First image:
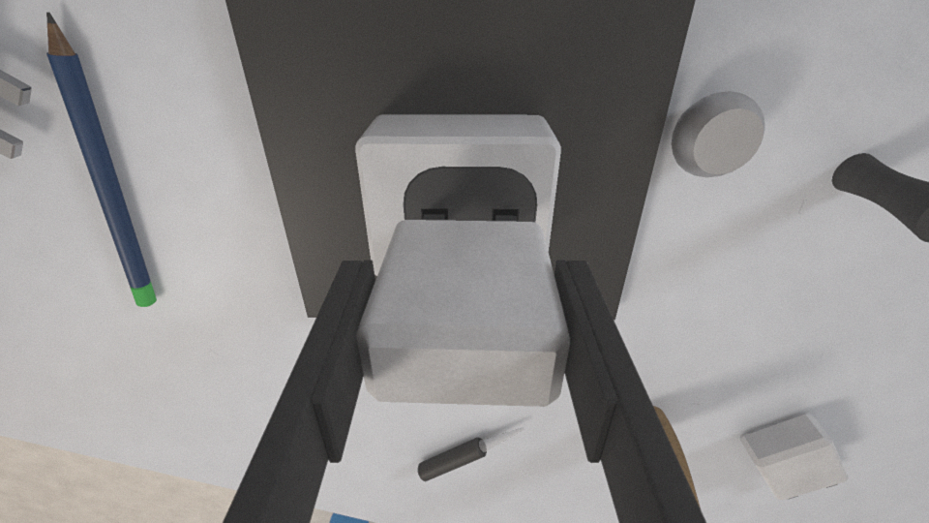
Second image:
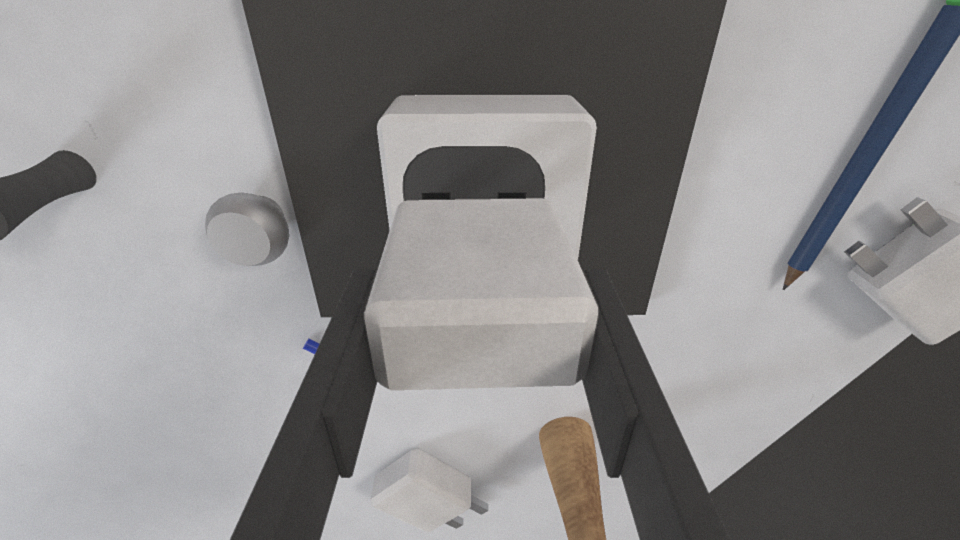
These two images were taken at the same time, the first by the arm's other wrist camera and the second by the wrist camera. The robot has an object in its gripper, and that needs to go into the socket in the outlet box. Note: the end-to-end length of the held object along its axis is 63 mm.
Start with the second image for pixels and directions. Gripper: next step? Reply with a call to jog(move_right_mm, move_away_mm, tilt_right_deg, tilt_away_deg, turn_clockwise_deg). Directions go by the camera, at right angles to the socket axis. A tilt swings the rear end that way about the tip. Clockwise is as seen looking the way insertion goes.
jog(0.0, 0.0, -1, 0, 0)
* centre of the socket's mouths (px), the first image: [470, 217]
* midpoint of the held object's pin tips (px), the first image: [470, 220]
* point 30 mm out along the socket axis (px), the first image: [469, 271]
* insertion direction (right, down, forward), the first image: [0.01, -0.54, 0.84]
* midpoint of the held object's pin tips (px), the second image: [473, 204]
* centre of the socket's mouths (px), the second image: [474, 202]
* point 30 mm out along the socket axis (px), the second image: [474, 253]
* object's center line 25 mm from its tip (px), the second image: [476, 246]
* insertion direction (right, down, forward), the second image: [-0.01, -0.54, 0.84]
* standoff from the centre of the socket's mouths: 1.7 mm
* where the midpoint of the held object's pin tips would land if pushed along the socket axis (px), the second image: [473, 202]
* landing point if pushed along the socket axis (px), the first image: [470, 217]
